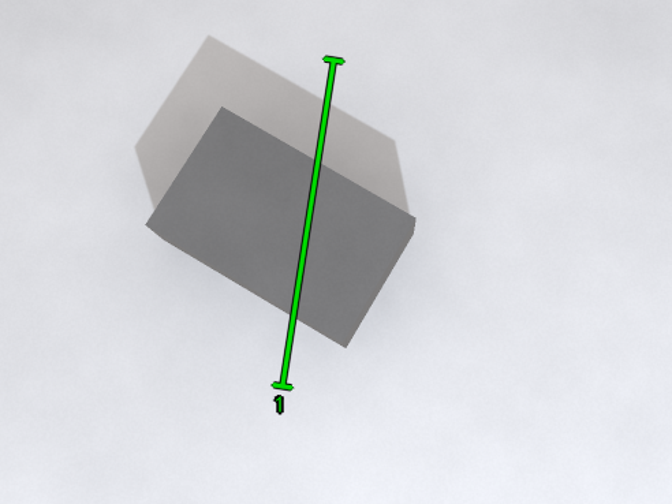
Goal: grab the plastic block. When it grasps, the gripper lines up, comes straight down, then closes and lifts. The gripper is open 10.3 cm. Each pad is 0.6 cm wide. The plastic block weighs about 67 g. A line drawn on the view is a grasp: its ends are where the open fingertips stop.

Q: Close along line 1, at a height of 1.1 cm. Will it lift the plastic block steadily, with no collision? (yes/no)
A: yes
